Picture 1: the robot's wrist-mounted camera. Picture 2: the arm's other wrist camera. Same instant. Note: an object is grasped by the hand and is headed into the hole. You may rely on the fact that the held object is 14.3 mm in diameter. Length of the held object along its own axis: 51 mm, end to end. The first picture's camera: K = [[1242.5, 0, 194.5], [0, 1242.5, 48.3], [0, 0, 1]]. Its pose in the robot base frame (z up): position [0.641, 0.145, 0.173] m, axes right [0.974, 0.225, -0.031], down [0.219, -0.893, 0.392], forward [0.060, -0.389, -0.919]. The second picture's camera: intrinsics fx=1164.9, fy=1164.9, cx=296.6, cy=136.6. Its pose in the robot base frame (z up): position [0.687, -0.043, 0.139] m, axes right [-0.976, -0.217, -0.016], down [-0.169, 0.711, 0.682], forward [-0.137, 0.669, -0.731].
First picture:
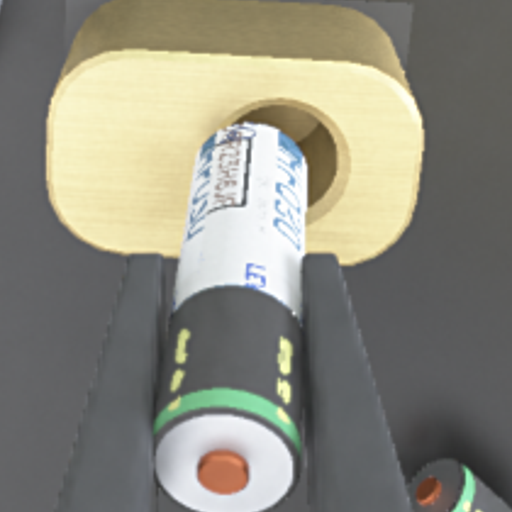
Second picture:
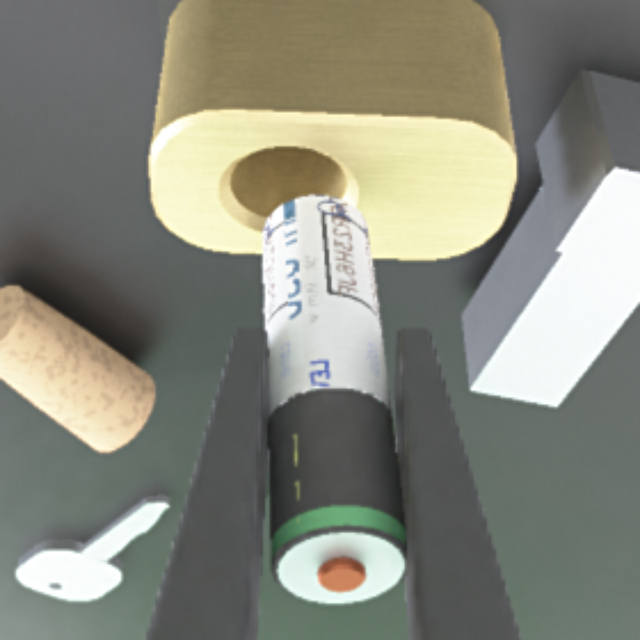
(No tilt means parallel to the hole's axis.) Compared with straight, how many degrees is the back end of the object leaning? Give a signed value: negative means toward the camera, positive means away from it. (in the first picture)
+9°

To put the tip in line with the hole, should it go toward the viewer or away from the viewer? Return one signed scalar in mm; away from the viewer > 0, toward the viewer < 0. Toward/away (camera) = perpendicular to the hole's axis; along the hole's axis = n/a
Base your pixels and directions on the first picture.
+2.1
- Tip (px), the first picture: (250, 169)
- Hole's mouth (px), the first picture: (277, 166)
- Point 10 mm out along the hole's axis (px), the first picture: (280, 199)
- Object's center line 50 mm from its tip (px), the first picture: (223, 467)
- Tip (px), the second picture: (315, 233)
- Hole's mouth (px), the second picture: (288, 193)
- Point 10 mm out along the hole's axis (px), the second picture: (286, 251)
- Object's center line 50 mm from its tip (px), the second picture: (341, 569)
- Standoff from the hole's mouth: 5.4 mm
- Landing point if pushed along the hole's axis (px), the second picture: (315, 202)
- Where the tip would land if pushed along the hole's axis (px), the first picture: (249, 152)
